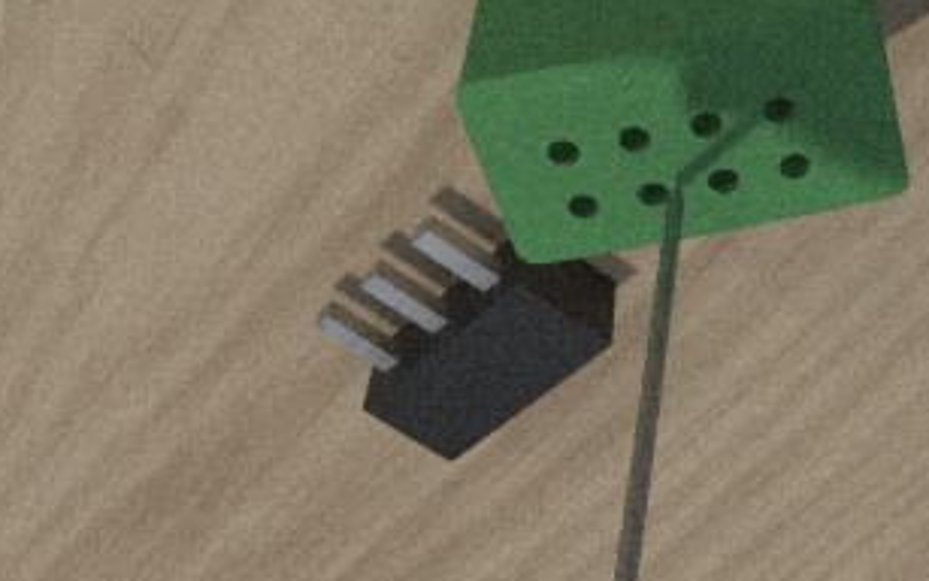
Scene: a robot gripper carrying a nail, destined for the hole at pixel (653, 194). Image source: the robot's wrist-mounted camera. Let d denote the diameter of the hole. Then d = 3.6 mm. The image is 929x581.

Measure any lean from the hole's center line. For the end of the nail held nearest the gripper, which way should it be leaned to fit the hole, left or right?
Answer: right
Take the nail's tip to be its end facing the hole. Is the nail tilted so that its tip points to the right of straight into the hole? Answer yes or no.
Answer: yes
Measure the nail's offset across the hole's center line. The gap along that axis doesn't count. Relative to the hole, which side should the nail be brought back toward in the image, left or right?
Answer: Left
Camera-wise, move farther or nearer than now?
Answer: Farther
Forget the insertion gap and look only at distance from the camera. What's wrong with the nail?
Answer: Too close to the camera.
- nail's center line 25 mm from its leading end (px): [658, 338]
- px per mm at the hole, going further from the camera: 6.7
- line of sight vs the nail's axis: 39 deg
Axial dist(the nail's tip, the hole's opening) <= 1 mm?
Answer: yes
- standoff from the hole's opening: 0.2 mm
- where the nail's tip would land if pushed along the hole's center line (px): [678, 183]
